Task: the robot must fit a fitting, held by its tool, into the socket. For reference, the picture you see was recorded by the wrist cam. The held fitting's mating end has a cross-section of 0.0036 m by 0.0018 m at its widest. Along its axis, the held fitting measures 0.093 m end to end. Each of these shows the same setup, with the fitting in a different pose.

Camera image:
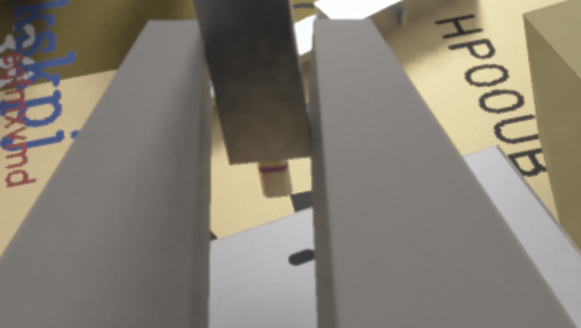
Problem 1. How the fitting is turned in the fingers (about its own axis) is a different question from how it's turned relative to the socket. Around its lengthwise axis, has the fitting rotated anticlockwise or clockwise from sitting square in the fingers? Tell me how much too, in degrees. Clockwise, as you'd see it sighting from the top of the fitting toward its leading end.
Clockwise, 2.6°

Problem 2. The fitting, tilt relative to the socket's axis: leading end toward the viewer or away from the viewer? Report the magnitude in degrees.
Toward, 11.2°

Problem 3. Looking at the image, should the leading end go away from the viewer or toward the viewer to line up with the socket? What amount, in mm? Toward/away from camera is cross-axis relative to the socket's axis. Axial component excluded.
Away, 1.1 mm

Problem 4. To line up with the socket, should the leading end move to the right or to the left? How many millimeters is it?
Right, 2.5 mm

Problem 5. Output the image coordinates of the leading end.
(278, 192)

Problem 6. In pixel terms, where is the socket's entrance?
(302, 257)

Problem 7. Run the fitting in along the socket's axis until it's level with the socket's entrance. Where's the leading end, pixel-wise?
(283, 265)

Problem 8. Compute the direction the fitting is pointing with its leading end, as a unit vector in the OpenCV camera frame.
[0.15, 0.79, 0.59]

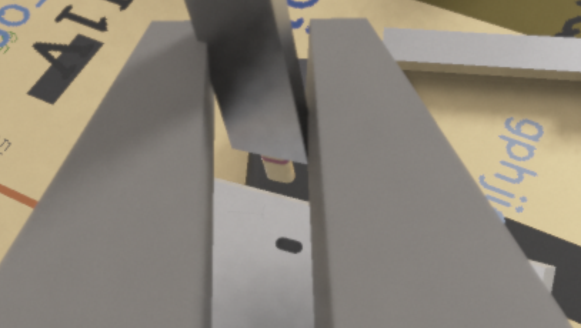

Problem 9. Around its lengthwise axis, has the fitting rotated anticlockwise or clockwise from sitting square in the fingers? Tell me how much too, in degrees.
Clockwise, 21.7°

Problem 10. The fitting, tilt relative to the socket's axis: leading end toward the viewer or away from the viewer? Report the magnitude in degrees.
Toward, 2.1°

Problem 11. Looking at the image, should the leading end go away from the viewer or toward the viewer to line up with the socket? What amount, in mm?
Toward, 1.1 mm

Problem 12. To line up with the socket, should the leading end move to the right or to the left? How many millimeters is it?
Right, 0.4 mm

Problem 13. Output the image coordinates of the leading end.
(281, 175)

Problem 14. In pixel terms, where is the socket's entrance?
(289, 245)

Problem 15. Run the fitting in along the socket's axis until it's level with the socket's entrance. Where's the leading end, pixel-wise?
(285, 238)

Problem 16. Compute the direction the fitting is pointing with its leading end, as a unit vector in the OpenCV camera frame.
[0.18, 0.61, 0.78]

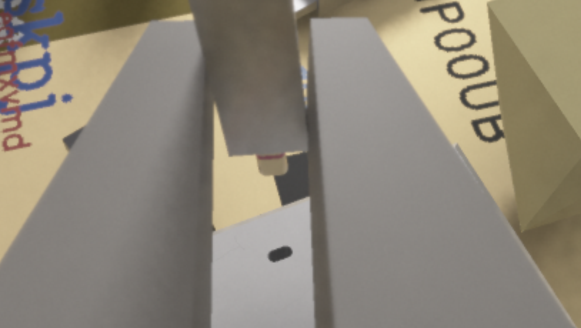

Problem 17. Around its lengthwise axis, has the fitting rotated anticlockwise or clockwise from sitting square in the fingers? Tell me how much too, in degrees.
Anticlockwise, 0.1°

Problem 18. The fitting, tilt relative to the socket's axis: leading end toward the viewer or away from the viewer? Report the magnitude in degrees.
Away, 1.3°

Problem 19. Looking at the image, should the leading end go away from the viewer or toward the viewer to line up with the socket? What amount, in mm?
Away, 1.7 mm

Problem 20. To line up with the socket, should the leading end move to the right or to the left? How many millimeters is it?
Right, 0.2 mm

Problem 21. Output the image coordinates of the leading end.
(273, 169)

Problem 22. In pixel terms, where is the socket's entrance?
(280, 253)

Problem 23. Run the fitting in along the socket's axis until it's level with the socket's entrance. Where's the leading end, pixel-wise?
(279, 264)

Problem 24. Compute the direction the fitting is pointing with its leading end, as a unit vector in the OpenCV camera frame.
[0.11, 0.54, 0.83]

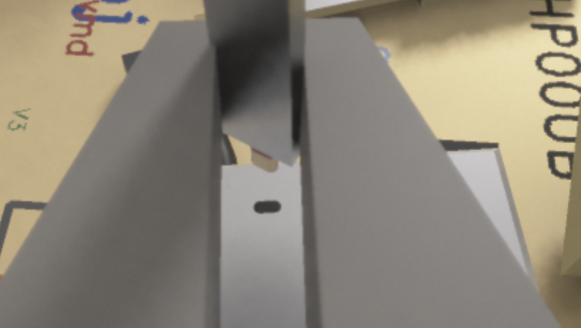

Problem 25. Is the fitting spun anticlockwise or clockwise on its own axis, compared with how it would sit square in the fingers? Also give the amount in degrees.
Clockwise, 31.4°

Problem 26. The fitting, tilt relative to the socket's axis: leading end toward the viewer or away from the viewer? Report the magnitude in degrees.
Away, 6.3°

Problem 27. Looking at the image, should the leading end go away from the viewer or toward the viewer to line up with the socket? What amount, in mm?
Away, 1.1 mm

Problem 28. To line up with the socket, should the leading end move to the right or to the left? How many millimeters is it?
Right, 0.3 mm

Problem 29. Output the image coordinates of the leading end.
(265, 163)

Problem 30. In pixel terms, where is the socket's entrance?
(267, 206)

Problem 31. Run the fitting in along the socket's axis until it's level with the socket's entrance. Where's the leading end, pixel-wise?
(265, 214)

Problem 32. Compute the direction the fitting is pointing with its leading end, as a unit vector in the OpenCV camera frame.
[0.05, 0.48, 0.87]

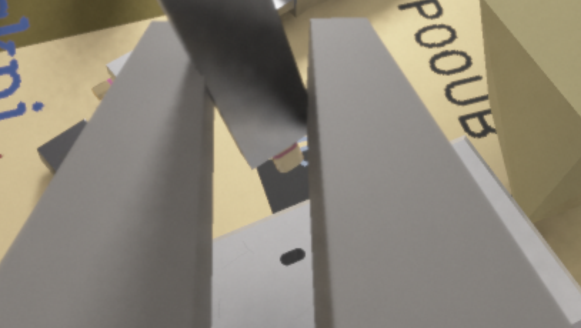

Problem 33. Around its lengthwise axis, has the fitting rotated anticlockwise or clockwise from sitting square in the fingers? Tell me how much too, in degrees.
Anticlockwise, 29.4°

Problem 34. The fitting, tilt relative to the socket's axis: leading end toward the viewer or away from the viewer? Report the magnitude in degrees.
Away, 6.4°

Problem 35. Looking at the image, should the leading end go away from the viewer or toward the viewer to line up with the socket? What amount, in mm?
Toward, 2.4 mm

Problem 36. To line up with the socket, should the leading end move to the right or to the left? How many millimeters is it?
Right, 0.8 mm

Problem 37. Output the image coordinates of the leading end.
(290, 162)

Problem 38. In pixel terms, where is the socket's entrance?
(292, 256)

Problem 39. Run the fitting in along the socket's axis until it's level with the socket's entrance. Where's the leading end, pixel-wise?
(287, 241)

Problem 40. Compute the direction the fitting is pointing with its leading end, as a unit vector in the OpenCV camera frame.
[0.25, 0.48, 0.84]

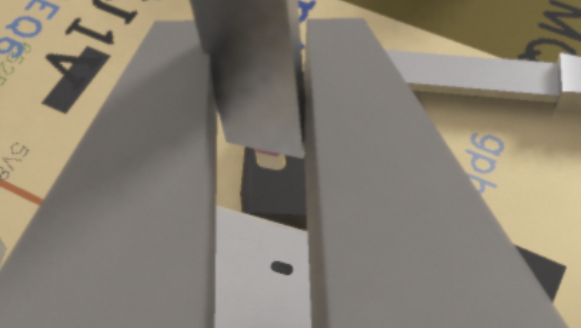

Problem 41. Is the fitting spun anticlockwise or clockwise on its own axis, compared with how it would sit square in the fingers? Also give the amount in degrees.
Clockwise, 16.4°

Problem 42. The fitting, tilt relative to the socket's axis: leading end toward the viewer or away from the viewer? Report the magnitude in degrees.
Away, 4.4°

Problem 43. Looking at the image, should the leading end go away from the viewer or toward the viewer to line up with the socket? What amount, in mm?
Away, 2.8 mm

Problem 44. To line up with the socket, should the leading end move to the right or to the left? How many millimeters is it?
Right, 0.8 mm

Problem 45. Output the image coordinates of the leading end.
(271, 162)

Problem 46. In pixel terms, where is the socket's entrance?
(281, 267)

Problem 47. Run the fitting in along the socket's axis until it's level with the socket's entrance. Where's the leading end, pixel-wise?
(277, 284)

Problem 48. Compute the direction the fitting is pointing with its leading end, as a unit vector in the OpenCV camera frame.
[0.10, 0.47, 0.88]

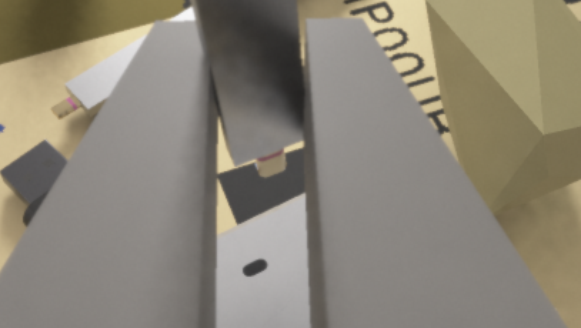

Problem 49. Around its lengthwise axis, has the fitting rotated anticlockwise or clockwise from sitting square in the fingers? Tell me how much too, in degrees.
Anticlockwise, 20.9°

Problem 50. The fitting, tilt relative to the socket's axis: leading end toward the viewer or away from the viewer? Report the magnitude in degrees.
Away, 2.8°

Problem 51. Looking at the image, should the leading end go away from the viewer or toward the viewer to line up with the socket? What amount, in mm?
Toward, 1.5 mm

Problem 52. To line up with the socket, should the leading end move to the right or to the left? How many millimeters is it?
Left, 2.4 mm

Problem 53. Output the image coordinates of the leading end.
(272, 168)

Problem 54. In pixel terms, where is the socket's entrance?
(255, 267)

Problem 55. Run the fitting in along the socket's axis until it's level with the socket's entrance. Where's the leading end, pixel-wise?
(271, 258)

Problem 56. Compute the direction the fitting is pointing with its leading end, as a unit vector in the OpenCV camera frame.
[0.10, 0.53, 0.84]
